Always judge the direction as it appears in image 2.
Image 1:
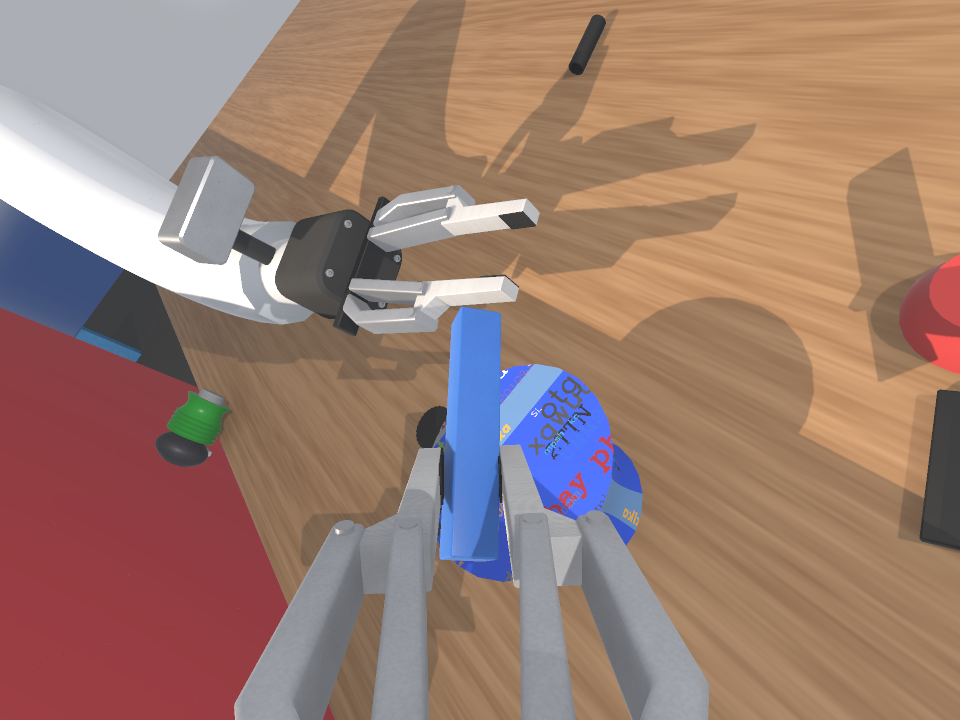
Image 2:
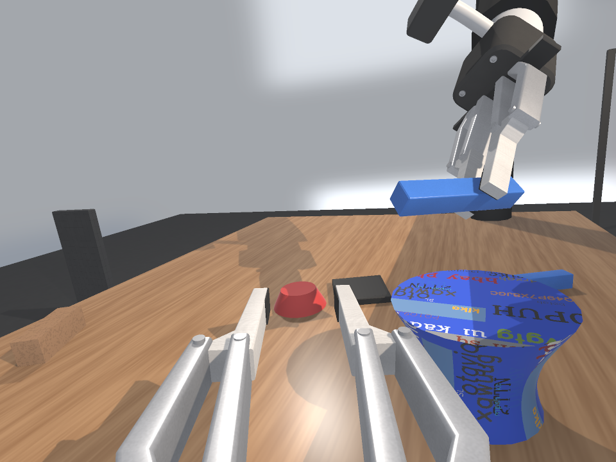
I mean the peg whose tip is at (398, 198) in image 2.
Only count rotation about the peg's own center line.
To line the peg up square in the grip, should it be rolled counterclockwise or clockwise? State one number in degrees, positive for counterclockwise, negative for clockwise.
-16

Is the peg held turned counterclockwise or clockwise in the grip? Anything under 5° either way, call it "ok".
Counterclockwise
